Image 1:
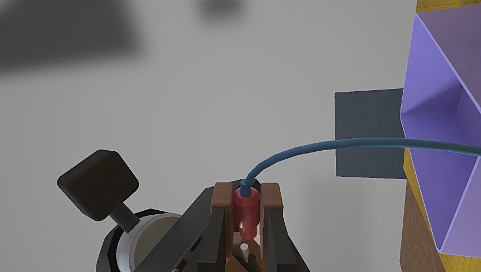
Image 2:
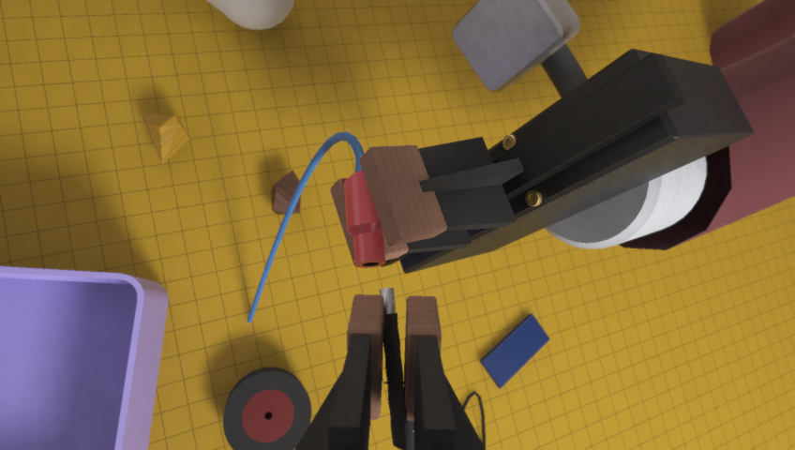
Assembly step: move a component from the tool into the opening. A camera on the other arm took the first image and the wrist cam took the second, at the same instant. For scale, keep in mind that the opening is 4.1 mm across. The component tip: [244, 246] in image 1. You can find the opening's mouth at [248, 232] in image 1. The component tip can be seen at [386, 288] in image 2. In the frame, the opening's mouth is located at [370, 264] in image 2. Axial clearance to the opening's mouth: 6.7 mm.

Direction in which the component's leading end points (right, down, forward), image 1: [-0.12, -0.84, -0.53]
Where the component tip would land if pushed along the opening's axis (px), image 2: [384, 262]
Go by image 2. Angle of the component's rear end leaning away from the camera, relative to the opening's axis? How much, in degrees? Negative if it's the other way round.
4
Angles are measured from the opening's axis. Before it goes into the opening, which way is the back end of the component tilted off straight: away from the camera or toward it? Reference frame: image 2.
The back end is tilted 4° away from the camera.
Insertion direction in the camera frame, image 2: [-0.10, -0.95, 0.31]
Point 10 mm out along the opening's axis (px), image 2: [373, 303]
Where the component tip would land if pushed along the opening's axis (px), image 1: [243, 237]
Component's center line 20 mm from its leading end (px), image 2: [394, 372]
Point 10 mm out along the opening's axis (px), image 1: [249, 245]
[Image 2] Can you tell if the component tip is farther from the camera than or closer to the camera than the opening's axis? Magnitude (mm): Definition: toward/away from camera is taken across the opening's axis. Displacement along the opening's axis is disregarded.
0 mm
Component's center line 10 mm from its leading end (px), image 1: [246, 259]
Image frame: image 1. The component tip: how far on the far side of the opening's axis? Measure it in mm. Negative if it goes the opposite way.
-3
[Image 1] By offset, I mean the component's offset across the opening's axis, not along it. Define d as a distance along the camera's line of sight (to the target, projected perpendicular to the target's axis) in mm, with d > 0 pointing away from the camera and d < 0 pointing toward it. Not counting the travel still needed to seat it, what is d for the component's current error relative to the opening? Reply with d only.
-3
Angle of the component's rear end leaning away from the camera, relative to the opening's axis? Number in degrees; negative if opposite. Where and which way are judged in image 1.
-3
